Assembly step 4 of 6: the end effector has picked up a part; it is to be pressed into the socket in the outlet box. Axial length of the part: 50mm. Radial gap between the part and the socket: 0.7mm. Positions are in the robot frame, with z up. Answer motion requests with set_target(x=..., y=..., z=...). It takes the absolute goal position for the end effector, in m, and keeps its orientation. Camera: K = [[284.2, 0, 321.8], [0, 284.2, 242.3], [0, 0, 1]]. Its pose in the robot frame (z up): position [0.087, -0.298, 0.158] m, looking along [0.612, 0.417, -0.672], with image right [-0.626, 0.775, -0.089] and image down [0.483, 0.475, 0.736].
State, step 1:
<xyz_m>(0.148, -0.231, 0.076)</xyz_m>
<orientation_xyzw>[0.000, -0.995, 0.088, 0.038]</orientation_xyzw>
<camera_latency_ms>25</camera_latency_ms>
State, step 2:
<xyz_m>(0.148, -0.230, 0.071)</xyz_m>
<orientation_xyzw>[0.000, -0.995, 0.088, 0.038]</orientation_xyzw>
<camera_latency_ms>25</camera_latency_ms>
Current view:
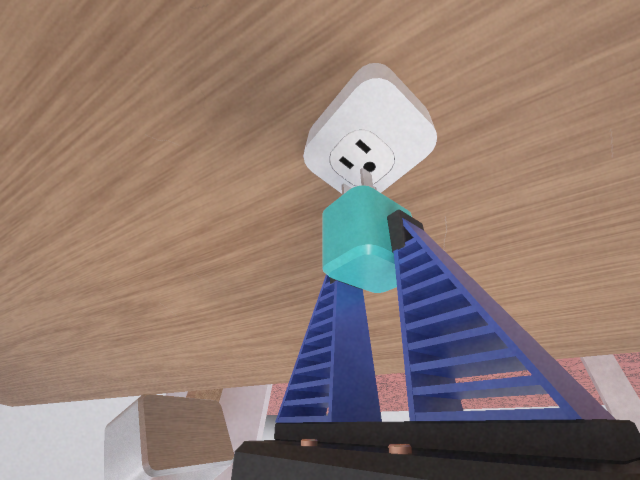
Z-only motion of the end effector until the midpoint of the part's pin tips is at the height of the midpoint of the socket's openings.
set_target(x=0.148, y=-0.230, z=0.052)
